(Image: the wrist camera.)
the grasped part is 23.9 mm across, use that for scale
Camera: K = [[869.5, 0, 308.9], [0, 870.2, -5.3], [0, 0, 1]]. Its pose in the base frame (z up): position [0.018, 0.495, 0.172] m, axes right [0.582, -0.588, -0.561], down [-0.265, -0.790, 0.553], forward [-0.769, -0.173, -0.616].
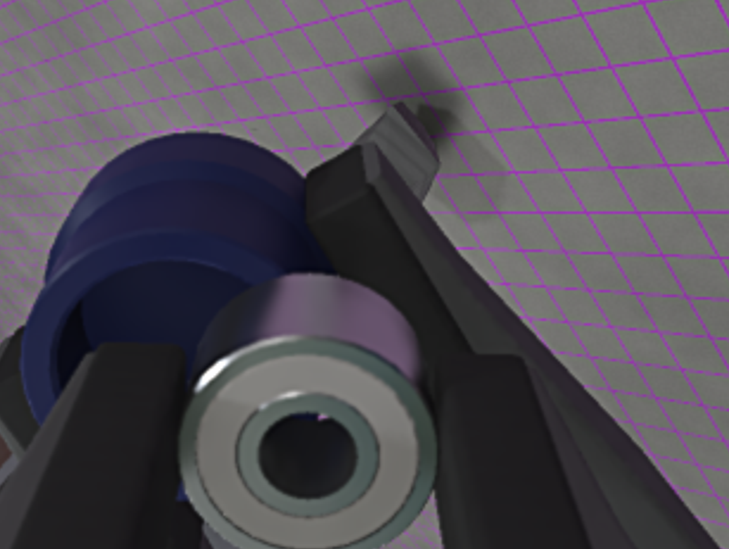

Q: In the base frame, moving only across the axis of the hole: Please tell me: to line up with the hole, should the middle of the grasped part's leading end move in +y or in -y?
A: +y
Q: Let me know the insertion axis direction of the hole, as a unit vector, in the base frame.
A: [-0.69, 0.00, -0.72]
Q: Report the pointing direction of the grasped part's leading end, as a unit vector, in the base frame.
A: [-0.69, -0.02, -0.73]
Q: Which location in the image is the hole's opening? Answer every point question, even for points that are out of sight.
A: (174, 371)
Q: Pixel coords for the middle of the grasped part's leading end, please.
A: (309, 381)
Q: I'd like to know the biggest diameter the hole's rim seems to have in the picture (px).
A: 239 px
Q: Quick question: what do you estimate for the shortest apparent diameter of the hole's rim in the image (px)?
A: 209 px
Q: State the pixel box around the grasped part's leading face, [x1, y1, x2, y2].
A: [194, 274, 426, 481]
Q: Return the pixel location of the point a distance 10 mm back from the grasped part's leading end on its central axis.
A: (307, 451)
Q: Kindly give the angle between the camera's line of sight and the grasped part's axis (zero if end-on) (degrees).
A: 35.5 deg
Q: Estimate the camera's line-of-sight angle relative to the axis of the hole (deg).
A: 36.5 deg
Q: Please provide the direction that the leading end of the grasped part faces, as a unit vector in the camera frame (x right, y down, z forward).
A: [0.02, -0.20, 0.98]
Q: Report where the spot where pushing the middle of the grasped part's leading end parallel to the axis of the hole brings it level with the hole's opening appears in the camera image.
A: (309, 378)
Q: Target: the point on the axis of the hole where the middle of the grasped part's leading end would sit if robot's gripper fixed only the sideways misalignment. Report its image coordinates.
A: (173, 374)
